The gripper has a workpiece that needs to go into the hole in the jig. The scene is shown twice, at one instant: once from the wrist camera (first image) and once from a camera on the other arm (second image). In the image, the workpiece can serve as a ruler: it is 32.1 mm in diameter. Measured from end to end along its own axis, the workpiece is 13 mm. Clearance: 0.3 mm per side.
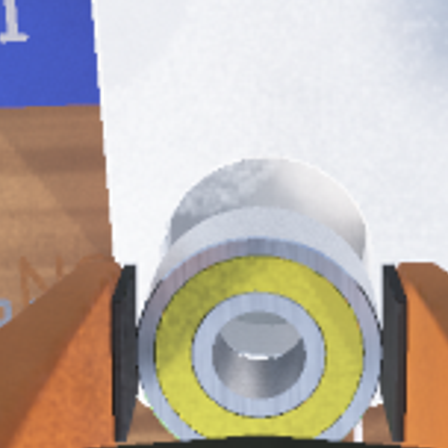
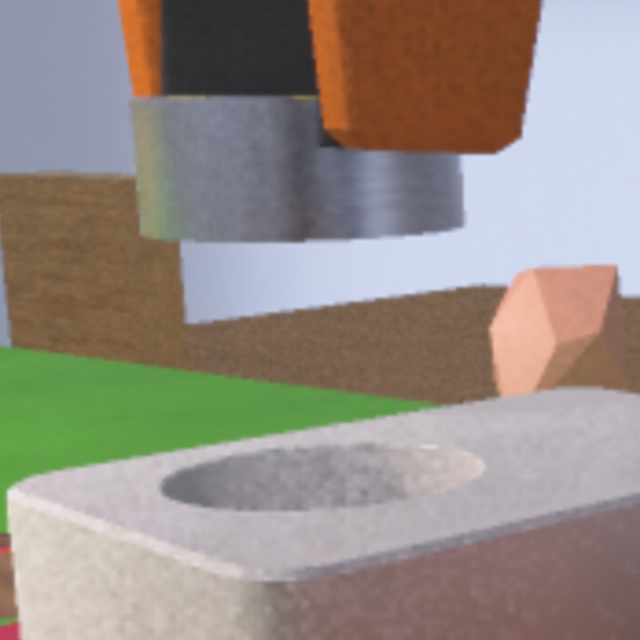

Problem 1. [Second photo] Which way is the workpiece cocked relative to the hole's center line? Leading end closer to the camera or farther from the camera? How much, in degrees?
0°
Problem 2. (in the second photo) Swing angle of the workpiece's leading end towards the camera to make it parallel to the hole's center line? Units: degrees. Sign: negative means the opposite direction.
0
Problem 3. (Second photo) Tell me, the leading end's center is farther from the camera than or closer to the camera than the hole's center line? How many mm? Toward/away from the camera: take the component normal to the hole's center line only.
Farther, 0.1 mm
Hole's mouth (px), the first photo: x=266, y=258
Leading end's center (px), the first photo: x=261, y=318
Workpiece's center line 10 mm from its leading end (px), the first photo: x=259, y=345
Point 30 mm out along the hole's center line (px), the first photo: x=262, y=328
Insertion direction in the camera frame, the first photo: [0.03, -0.27, 0.96]
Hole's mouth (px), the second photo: x=325, y=473
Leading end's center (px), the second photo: x=307, y=228
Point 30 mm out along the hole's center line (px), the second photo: x=306, y=189
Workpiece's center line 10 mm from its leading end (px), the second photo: x=300, y=130
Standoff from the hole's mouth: 26.0 mm
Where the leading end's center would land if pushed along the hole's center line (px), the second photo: x=323, y=473
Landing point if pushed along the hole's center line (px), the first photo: x=265, y=259
